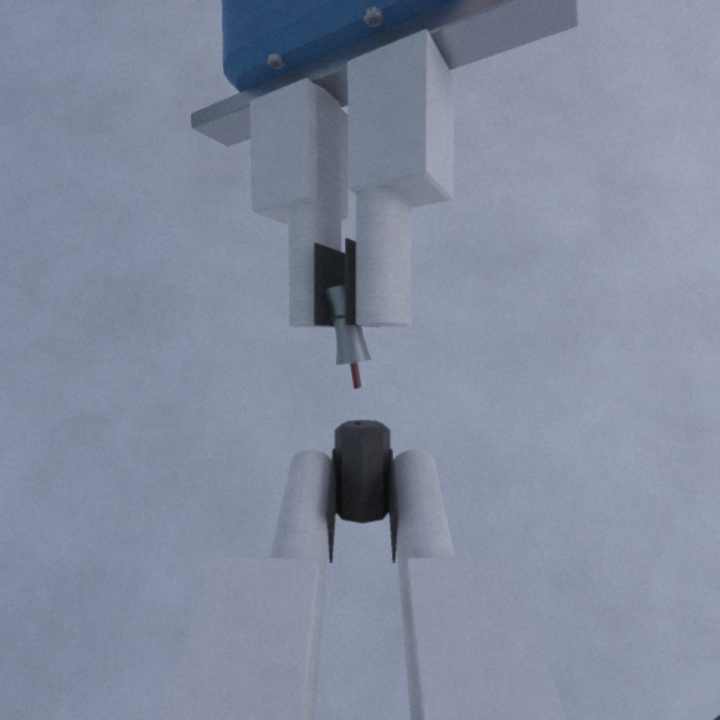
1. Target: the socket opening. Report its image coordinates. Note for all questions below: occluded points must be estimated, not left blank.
[357, 423]

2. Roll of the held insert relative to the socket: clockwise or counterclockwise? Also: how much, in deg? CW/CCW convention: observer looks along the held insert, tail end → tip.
Hard to tell from this view: probably between 33.0° clockwise and 6.0° counterclockwise. I'd look again from closer, or from another side.

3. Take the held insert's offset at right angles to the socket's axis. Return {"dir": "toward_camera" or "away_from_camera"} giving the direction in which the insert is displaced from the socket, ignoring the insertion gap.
{"dir": "away_from_camera"}

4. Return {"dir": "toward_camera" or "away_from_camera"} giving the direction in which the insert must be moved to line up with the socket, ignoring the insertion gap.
{"dir": "toward_camera"}

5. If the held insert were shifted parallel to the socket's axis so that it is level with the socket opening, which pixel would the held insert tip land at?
[357, 421]

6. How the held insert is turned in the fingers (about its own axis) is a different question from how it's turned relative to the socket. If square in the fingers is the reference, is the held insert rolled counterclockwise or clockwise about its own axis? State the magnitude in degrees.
Can't tell exactly from this view: somewhere between 3.0° clockwise and 37.0° counterclockwise. A closer look or another angle would help.

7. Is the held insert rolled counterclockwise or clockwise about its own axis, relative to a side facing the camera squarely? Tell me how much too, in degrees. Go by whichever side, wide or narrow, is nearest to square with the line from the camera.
Hard to tell from this view: somewhere between 23.0° clockwise and 17.0° counterclockwise. I'd look again from closer, or from another side.

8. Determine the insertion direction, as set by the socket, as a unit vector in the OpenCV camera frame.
[0.00, 1.00, 0.05]

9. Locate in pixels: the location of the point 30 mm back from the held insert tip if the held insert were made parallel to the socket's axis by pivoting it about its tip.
[357, 293]

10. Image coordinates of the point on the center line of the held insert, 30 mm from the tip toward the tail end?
[343, 294]

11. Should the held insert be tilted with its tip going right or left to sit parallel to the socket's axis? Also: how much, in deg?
Left, 8.8°
